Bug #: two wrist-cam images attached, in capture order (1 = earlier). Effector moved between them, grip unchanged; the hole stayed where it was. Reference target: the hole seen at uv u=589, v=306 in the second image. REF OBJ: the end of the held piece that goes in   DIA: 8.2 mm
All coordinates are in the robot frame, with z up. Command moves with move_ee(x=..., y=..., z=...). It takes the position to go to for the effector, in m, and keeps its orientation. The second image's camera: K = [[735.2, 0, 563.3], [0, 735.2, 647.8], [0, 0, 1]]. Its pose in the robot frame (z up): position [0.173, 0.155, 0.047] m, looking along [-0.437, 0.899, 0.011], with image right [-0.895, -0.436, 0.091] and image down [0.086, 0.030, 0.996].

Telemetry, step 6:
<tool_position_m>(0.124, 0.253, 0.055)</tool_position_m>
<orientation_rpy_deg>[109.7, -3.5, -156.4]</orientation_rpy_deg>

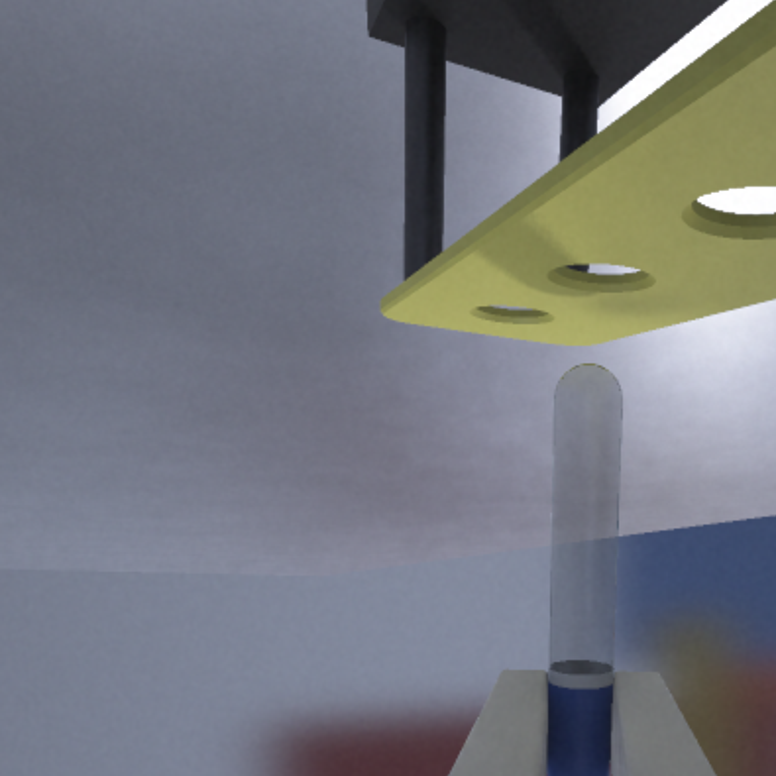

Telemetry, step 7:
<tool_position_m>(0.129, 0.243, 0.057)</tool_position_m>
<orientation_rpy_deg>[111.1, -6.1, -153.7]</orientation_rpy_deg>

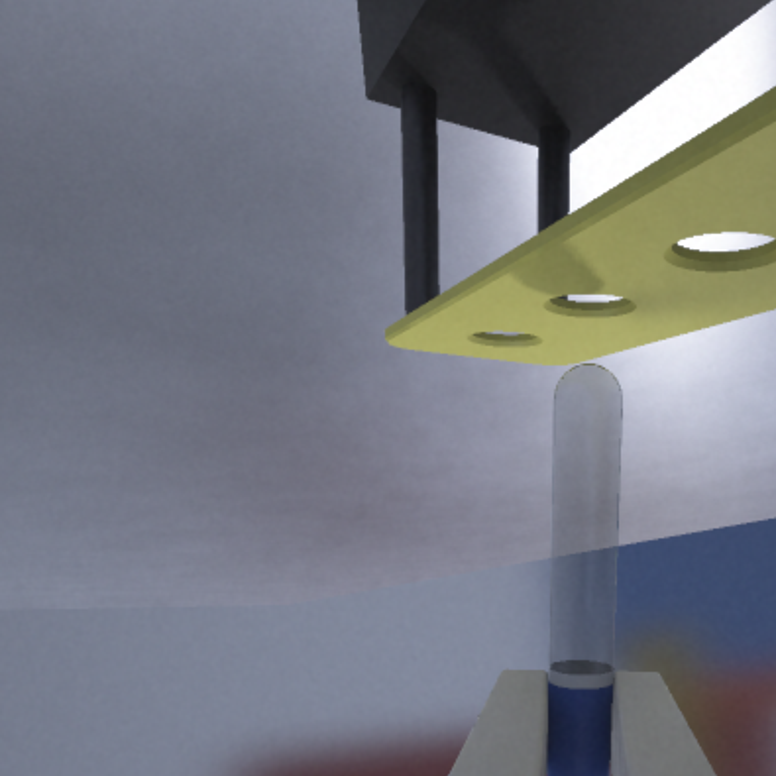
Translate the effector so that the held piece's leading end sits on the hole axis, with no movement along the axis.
move_ee(x=0.129, y=0.243, z=0.057)

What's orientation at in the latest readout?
[111.1, -6.1, -153.7]

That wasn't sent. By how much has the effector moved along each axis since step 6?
(0.005, -0.010, 0.002)

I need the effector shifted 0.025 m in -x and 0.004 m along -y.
move_ee(x=0.104, y=0.239, z=0.057)
